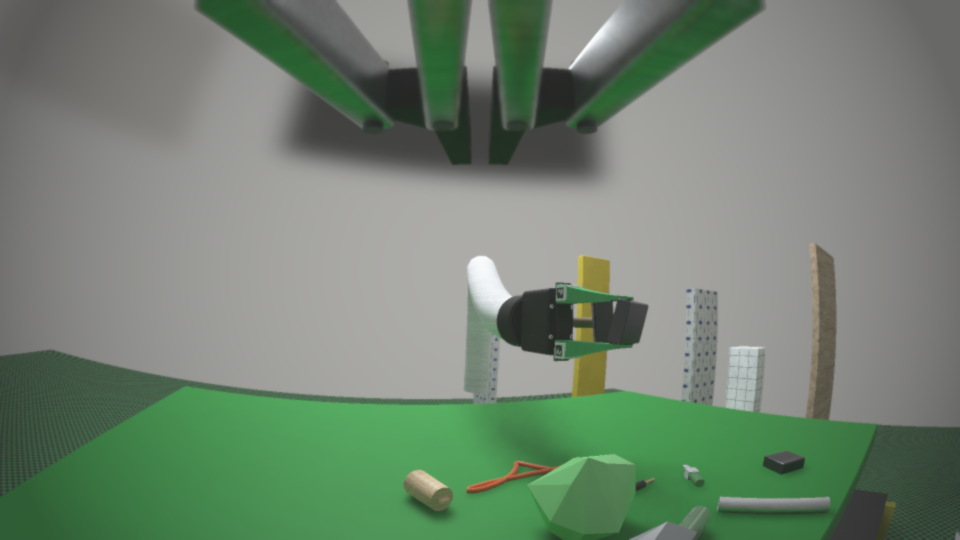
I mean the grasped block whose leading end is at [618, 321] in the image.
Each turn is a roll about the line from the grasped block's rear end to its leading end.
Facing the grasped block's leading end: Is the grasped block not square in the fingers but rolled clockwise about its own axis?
yes
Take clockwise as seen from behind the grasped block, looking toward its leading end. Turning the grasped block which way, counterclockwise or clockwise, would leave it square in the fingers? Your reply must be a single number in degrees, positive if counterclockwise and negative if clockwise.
-15
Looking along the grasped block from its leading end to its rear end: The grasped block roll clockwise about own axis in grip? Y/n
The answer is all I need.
yes
